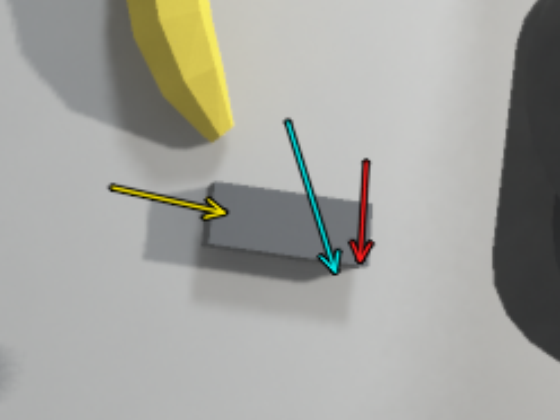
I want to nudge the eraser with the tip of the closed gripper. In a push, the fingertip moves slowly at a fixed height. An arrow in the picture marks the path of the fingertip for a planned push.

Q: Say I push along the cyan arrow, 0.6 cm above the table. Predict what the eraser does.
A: It slides, and turns clockwise by about 35° (seen from above).
